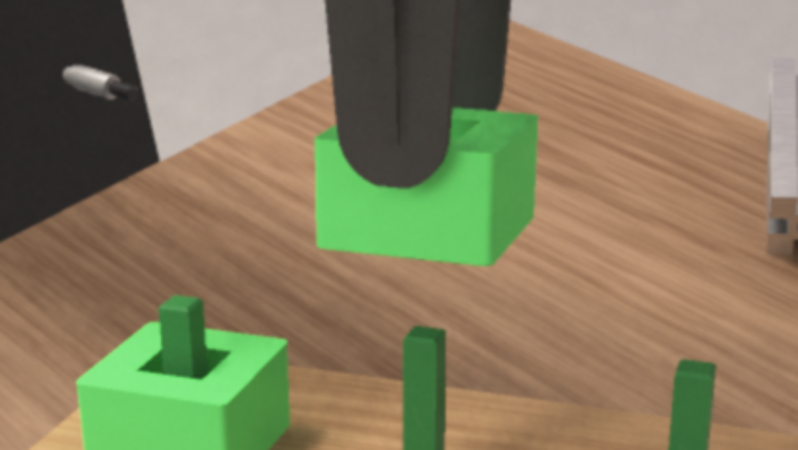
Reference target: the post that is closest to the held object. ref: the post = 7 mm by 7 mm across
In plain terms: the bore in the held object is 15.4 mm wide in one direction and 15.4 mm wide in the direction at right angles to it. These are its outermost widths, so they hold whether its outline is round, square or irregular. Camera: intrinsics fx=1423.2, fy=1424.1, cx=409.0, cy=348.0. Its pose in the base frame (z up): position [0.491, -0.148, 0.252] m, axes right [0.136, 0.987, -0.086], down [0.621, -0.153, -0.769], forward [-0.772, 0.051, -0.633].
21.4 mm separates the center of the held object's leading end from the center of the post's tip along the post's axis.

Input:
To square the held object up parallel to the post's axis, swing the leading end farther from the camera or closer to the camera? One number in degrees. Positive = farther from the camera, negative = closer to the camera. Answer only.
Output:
3
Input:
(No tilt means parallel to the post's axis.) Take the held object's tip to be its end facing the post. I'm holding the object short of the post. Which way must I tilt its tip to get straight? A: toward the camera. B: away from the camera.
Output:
B
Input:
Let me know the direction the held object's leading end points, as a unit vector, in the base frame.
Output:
[0.29, -0.13, -0.95]
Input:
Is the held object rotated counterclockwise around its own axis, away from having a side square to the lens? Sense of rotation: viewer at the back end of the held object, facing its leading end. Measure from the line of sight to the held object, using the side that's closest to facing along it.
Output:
No
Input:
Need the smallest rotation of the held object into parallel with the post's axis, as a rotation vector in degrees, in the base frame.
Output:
[1, 3, 0]
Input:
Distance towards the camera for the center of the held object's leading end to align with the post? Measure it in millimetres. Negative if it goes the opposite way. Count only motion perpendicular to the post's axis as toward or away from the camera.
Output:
-1.0
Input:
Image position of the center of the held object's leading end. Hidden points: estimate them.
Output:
x=428, y=232
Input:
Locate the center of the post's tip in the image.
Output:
x=424, y=332
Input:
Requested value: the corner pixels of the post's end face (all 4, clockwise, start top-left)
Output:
x=415, y=325, x=442, y=328, x=433, y=339, x=406, y=335
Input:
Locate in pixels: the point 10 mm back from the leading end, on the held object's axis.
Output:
x=429, y=181
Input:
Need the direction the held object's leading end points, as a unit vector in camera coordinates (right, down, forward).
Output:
[-0.01, 0.93, 0.37]
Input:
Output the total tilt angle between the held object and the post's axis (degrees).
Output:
3
